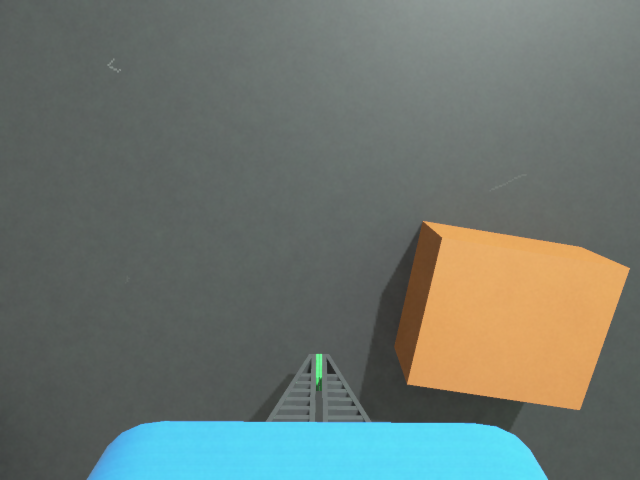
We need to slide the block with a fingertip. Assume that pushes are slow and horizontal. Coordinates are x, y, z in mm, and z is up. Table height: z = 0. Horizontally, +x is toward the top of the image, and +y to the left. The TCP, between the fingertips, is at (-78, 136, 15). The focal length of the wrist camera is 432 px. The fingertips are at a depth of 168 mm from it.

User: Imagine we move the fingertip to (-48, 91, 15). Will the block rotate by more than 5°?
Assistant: Yes
